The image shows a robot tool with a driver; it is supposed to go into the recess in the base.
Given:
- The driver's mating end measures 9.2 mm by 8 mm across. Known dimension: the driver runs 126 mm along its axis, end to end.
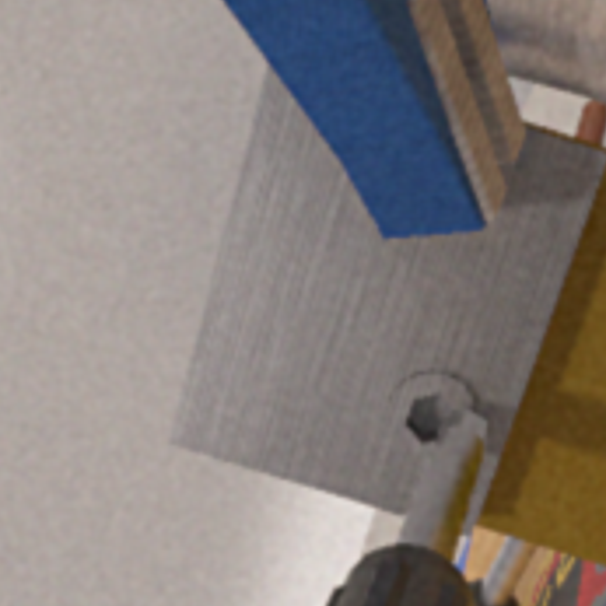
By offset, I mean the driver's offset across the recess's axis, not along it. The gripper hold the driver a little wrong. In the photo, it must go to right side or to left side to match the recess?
Left side
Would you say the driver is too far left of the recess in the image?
No
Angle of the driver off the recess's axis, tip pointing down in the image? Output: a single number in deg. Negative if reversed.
-9
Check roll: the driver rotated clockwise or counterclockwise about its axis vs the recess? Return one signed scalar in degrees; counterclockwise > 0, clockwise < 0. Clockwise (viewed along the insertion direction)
15
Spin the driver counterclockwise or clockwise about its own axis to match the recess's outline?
Clockwise
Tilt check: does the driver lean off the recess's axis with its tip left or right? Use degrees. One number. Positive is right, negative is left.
8
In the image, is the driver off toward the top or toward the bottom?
Bottom
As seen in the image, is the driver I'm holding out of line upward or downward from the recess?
downward
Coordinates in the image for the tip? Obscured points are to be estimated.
(465, 431)
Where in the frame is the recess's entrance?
(431, 418)
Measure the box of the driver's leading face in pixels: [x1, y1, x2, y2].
[445, 411, 484, 451]
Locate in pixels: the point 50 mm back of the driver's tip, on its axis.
(426, 545)
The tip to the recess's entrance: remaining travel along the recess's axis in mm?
Hard to tell when looking along the axis: probably 0 to 20 mm. A side view would help.
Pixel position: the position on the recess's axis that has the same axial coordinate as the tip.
(431, 421)
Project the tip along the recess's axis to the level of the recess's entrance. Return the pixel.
(464, 429)
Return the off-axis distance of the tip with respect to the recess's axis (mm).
6.4 mm
